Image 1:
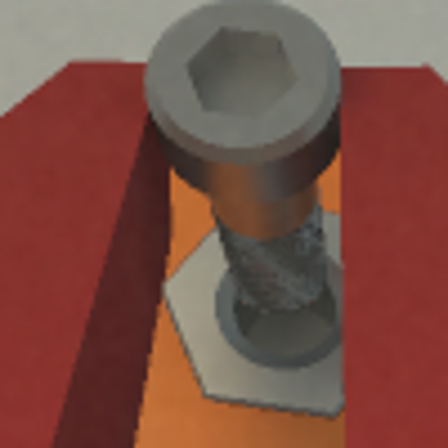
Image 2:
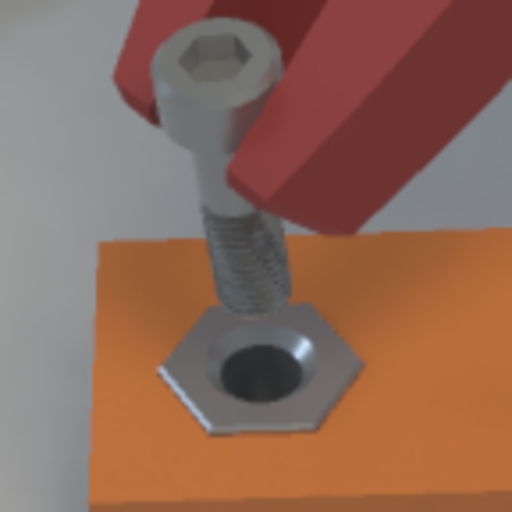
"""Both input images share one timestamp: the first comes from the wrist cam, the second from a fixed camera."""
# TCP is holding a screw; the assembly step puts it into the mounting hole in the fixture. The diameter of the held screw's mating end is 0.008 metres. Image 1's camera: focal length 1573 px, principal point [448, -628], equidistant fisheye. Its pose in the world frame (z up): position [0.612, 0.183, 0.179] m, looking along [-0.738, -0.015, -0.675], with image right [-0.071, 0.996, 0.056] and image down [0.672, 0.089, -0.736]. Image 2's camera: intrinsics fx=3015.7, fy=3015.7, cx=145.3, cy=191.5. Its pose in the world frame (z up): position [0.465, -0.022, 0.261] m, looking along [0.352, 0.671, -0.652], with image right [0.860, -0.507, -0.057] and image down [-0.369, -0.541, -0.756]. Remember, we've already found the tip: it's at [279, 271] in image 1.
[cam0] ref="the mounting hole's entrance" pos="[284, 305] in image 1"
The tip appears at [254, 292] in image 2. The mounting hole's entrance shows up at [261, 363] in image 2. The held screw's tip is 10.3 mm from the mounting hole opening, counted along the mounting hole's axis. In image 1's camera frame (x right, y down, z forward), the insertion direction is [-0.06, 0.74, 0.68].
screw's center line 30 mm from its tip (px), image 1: [246, 101]
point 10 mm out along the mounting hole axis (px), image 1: [279, 277]
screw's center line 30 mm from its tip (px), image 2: [219, 87]
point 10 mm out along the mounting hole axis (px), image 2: [257, 293]
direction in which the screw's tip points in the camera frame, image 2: [0.14, 0.68, 0.72]
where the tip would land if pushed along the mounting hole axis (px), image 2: [258, 365]
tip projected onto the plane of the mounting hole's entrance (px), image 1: [284, 300]
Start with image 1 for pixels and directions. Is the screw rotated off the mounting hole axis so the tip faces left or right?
right
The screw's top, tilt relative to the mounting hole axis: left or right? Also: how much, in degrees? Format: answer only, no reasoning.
left, 2 degrees
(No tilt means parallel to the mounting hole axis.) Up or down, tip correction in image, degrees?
Up 7°
